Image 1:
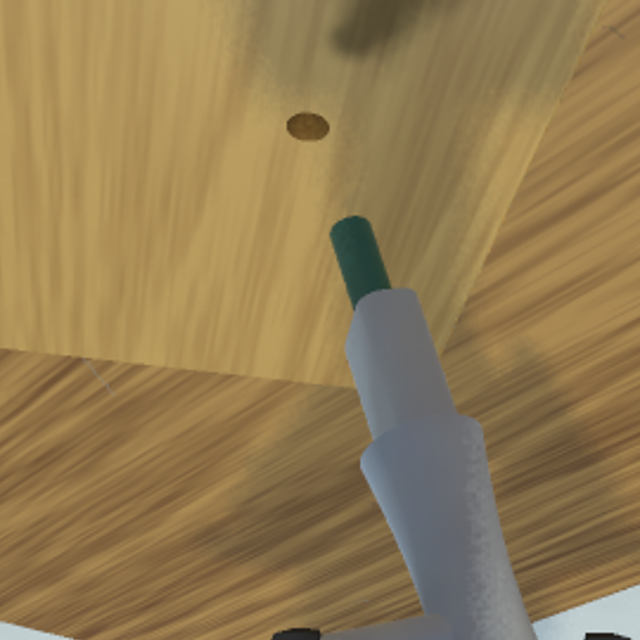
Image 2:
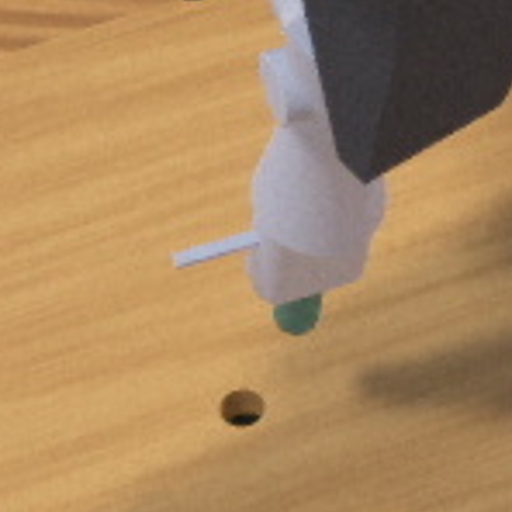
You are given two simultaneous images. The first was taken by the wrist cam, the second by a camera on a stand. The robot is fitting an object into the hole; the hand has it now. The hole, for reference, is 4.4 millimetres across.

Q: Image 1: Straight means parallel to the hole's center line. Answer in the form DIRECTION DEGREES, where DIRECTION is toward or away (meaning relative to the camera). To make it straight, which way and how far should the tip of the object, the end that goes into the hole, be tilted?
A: toward 2

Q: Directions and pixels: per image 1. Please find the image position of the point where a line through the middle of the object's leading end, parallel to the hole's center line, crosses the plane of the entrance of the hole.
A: (350, 96)

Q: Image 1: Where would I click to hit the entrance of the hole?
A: (307, 127)

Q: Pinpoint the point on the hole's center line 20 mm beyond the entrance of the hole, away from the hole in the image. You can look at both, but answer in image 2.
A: (221, 277)

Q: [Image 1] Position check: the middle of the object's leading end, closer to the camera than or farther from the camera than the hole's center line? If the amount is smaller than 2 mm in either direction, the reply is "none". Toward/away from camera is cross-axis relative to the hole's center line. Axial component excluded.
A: Closer

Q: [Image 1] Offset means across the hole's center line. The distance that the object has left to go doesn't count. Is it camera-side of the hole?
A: Yes.

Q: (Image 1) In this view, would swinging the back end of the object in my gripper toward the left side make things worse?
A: No

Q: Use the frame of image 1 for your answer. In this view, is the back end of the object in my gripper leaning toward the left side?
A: No

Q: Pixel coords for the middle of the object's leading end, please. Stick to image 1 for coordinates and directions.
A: (349, 229)

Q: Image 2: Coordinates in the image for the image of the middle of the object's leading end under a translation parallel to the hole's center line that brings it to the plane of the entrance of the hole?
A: (308, 415)

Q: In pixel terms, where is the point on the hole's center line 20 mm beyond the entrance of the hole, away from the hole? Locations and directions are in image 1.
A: (305, 298)

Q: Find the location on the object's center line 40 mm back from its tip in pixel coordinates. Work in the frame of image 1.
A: (472, 603)

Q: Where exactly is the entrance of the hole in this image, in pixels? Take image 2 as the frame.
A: (242, 408)

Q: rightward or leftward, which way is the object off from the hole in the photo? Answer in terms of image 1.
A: rightward

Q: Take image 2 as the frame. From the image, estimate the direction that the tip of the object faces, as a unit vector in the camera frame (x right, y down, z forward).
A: [-0.14, 0.38, 0.92]

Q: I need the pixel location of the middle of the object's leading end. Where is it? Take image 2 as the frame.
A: (295, 315)

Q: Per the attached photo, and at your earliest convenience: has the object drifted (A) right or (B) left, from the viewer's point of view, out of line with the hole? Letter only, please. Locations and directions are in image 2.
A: A

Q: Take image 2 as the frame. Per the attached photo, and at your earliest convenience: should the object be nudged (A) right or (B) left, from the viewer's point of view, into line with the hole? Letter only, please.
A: B
